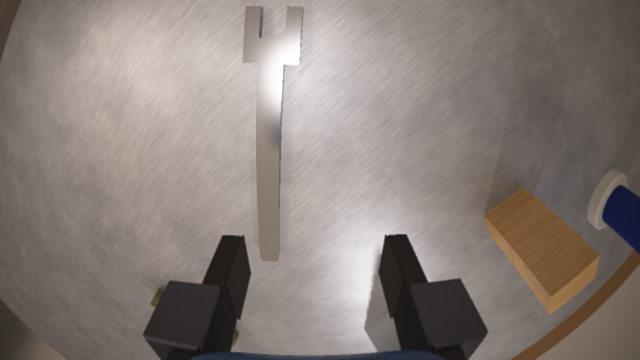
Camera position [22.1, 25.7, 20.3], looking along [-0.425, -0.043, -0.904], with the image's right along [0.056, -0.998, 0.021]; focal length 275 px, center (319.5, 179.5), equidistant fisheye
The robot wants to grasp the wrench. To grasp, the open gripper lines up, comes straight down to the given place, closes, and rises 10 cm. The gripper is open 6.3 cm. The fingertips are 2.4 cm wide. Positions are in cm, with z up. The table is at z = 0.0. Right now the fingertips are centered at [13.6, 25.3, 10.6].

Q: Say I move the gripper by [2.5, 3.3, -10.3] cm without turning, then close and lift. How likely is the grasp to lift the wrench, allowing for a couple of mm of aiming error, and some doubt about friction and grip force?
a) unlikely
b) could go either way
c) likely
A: c

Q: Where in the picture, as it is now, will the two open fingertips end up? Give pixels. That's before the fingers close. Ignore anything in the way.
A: [232, 138] and [313, 136]

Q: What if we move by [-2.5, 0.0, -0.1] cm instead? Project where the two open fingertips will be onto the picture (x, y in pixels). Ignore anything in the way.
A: [253, 288] and [372, 287]

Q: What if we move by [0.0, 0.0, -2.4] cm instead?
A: [256, 226] and [372, 226]
